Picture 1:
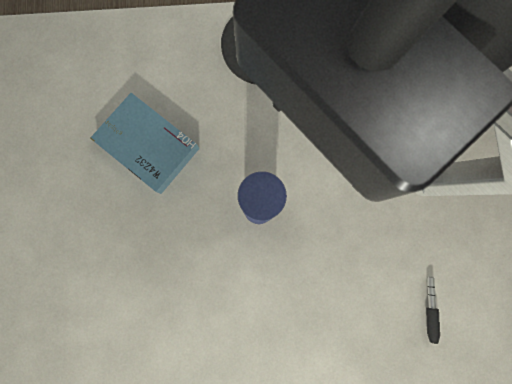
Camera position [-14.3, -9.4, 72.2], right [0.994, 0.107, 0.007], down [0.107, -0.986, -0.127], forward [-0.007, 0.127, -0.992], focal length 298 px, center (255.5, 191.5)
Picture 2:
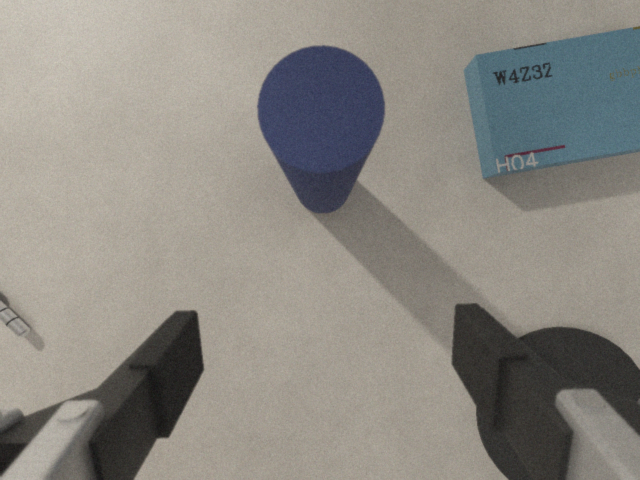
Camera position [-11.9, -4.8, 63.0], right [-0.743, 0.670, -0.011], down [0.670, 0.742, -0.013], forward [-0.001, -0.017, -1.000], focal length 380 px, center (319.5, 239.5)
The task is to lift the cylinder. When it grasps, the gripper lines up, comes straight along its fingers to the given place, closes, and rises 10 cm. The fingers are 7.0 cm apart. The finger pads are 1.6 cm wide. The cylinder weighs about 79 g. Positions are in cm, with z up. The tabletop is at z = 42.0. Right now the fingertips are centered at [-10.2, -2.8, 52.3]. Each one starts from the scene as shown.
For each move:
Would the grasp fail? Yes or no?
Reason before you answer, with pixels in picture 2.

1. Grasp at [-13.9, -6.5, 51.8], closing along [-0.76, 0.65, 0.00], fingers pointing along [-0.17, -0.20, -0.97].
Open fingertips: [217, 161] and [455, 154]
Their height above the table: 9.8 cm
Way in: clear.
The fingers overlap it by 2.2 cm from their tips.
Width at the pads: 3.0 cm
Once gripped, the pads press on it about 5° from head-on.
Weight: about 79 g
Center of mass: [322, 162]
The pads can hold that.
Answer: No

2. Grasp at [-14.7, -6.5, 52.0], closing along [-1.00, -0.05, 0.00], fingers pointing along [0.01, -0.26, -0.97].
Open fingertips: [271, 222] and [441, 51]
Their height above the table: 10.0 cm
Way in: clear.
The fingers overlap it by 2.1 cm from their tips.
Width at the pads: 3.0 cm
Once gripped, the pads press on it about 10° from head-on.
Weight: about 79 g
Center of mass: [322, 162]
The pads can hold that.
Answer: No
